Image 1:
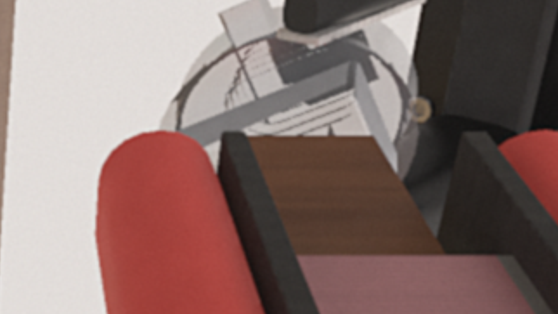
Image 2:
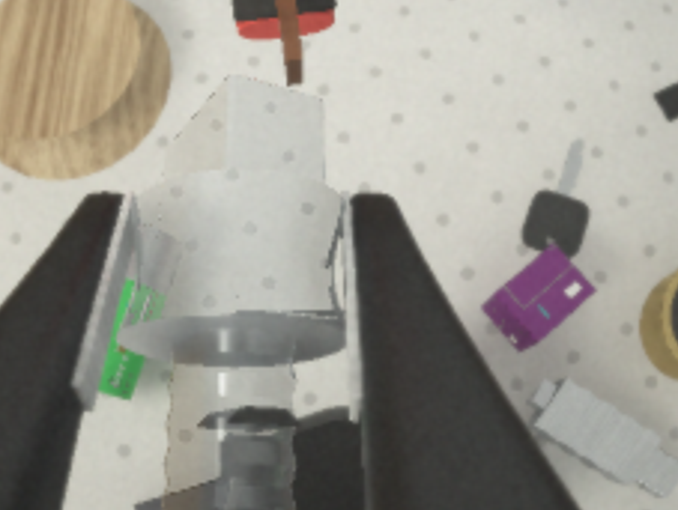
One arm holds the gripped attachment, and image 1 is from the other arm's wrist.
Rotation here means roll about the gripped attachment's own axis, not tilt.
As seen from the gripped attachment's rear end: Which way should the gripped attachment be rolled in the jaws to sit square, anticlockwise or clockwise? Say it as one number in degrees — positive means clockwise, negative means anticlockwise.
-30
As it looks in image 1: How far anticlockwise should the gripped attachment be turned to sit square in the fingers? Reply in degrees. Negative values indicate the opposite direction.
-30
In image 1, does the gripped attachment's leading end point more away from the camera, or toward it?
Toward
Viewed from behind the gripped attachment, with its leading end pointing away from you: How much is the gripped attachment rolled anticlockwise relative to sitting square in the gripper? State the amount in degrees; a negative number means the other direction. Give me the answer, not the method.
-30
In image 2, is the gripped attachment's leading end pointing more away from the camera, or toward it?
Away
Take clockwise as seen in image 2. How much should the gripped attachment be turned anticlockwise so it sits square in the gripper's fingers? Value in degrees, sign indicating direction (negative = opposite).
30
